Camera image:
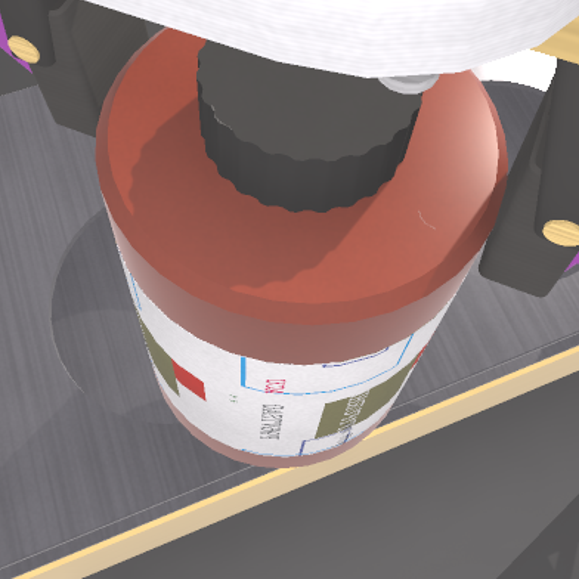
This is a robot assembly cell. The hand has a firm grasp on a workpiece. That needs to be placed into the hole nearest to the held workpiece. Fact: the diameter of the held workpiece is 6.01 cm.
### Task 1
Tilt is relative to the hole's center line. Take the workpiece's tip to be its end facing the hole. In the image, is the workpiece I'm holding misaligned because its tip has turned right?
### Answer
No
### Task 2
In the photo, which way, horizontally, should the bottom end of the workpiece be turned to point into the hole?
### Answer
Right
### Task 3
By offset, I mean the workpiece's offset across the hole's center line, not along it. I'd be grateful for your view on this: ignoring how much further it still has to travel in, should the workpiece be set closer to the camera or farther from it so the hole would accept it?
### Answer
farther
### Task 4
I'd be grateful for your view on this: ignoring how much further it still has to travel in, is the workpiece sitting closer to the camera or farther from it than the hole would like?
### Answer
closer
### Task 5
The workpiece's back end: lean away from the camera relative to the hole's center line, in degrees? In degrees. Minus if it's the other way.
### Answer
6
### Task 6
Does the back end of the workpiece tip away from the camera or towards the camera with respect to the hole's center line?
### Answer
away
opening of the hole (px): [175, 293]
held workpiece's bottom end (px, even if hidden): [280, 337]
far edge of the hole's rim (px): [155, 185]
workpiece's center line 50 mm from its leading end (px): [292, 233]
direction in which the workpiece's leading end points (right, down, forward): [-0.06, 0.55, 0.83]
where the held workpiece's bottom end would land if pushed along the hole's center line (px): [280, 348]
